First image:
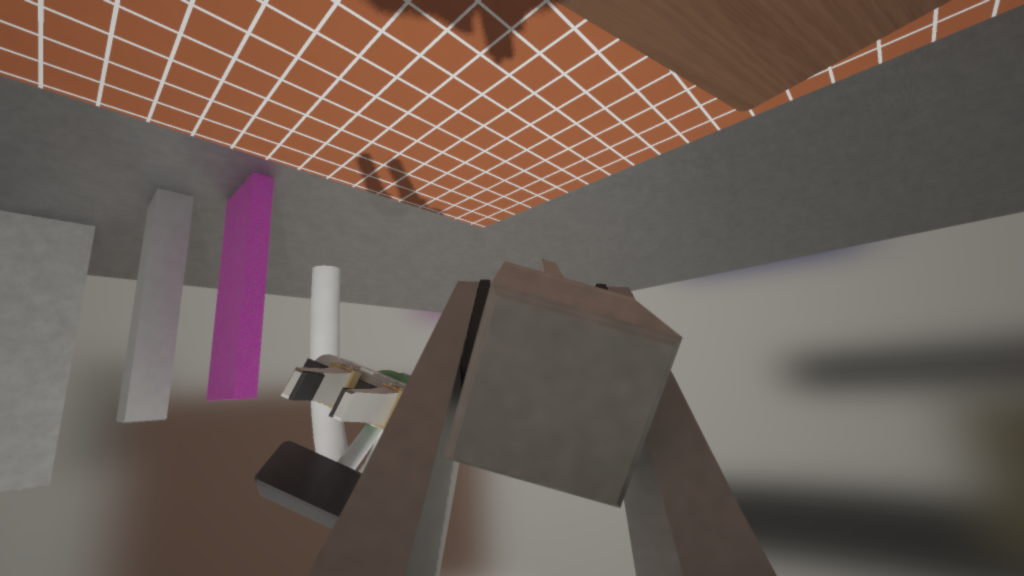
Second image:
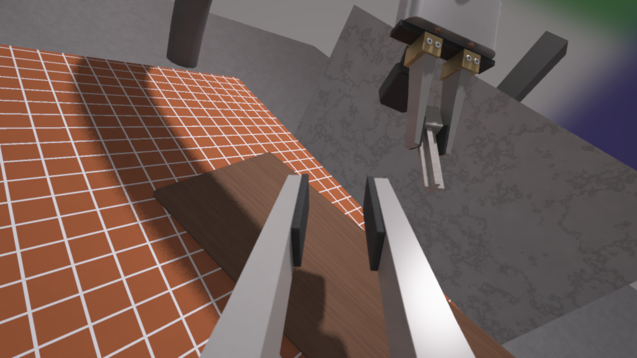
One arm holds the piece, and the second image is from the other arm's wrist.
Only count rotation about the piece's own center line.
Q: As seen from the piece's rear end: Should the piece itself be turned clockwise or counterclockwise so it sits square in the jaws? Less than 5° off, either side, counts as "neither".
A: counterclockwise
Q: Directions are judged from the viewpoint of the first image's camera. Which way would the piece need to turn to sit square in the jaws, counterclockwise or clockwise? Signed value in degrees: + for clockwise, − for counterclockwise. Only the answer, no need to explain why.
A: -13.9
